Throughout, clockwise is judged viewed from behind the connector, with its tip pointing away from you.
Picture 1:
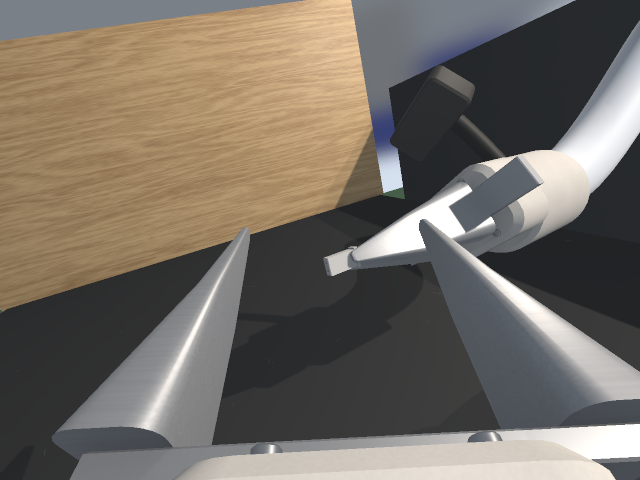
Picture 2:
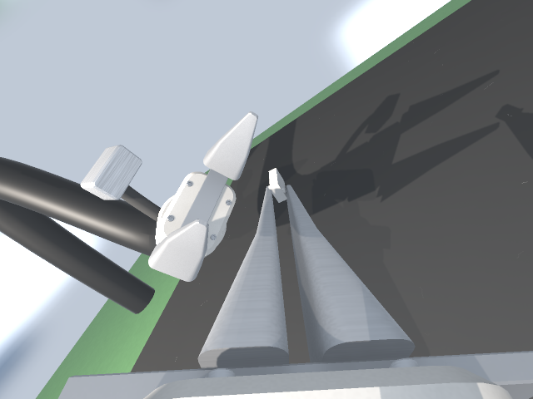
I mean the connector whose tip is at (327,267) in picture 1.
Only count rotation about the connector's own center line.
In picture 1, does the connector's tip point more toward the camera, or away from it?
Toward
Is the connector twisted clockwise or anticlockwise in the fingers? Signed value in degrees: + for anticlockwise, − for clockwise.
28
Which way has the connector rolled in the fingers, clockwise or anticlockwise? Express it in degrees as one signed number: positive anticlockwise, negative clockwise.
28
